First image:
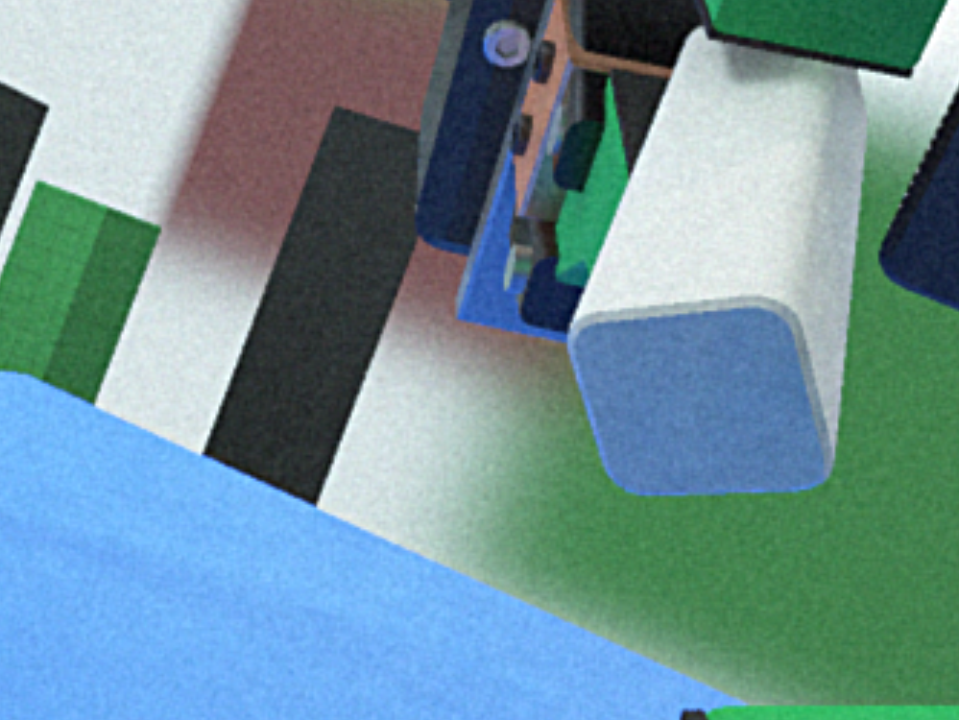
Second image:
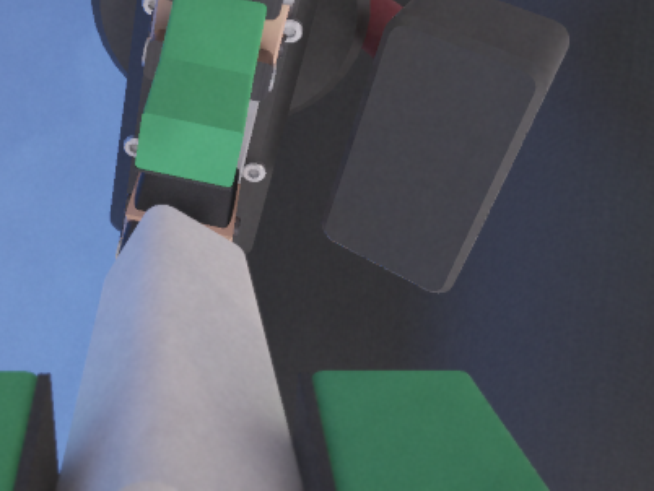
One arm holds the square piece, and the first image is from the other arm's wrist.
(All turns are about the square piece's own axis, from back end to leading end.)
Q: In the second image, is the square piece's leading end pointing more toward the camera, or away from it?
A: Away
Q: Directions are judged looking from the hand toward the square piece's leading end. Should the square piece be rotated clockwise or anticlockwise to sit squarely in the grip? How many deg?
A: Anticlockwise, 31°
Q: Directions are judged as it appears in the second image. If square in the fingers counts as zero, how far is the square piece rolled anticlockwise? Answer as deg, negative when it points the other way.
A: -31
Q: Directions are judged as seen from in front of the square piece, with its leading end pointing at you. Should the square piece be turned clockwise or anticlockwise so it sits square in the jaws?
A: Clockwise
